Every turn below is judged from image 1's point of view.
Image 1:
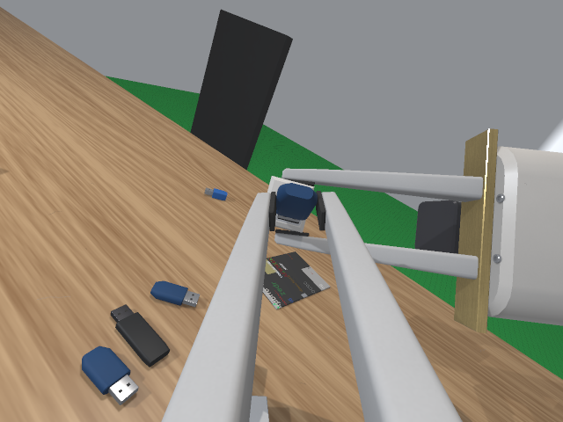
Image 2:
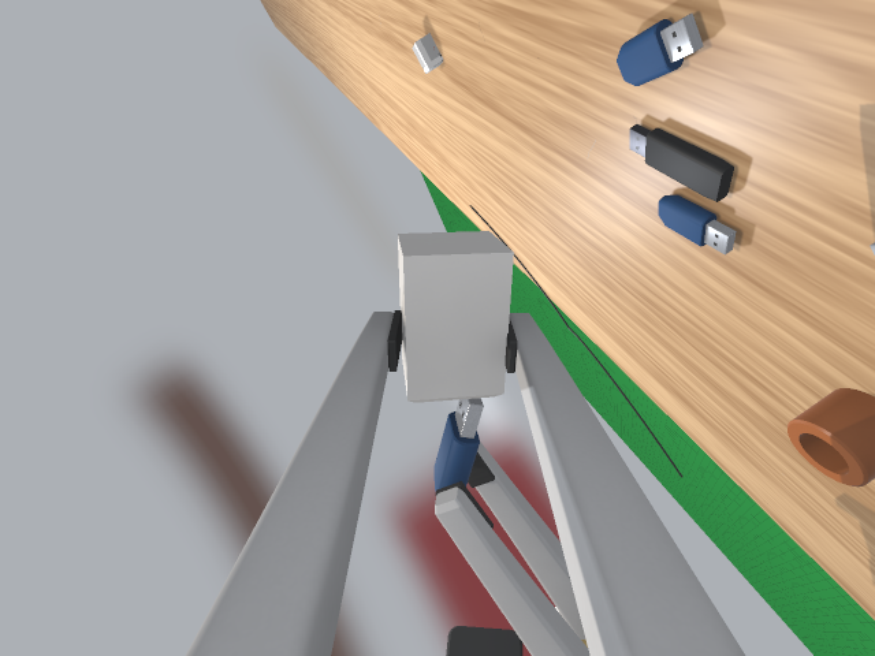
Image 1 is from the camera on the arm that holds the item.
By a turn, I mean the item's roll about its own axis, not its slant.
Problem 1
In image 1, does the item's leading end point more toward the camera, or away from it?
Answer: away

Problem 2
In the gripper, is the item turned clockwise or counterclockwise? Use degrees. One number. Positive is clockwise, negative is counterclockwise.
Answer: 12.8

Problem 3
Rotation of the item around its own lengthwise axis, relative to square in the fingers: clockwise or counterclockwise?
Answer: clockwise
